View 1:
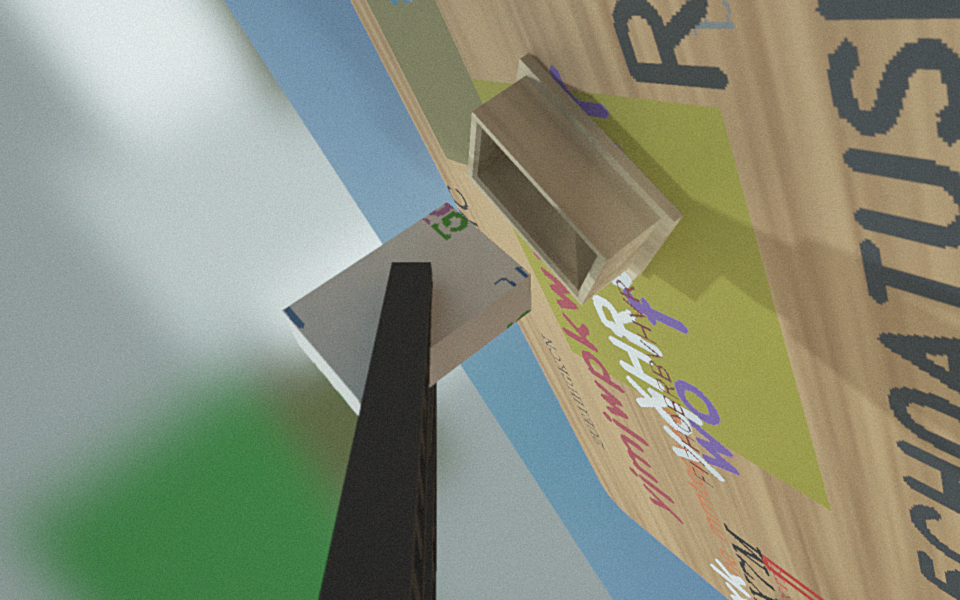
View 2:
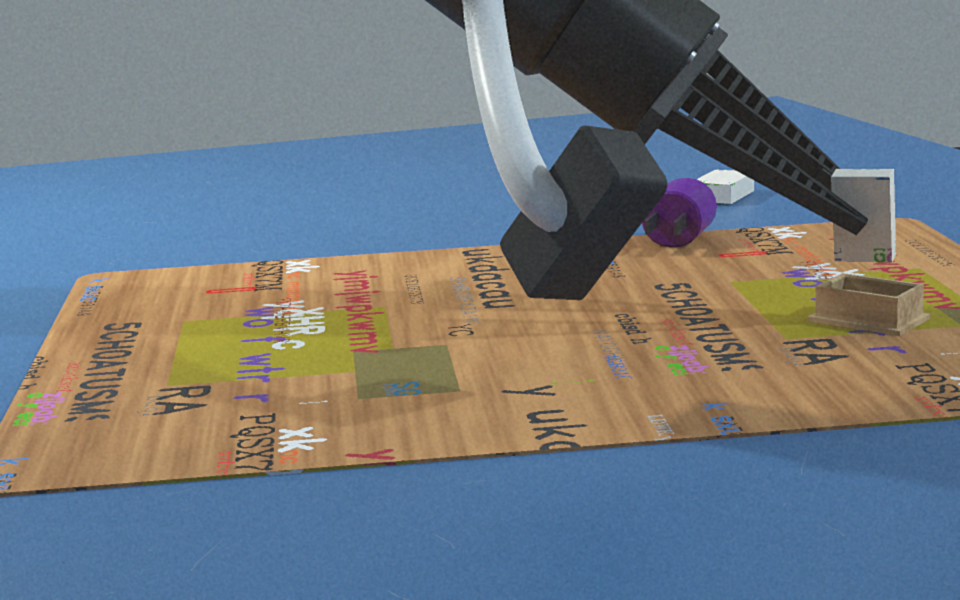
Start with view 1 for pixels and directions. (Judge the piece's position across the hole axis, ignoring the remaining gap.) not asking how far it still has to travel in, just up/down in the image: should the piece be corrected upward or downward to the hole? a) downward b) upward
b
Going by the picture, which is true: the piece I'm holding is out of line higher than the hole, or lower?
lower
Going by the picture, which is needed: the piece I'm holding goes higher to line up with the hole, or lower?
higher
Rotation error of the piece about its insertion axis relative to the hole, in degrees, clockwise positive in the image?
-17
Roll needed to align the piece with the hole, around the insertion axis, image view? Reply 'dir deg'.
cw 17
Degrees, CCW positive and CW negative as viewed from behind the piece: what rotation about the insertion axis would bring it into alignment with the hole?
-17°
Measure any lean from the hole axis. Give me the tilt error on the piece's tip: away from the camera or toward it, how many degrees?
Away from the camera, 6°
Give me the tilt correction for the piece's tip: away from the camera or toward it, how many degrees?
Toward the camera, 6°
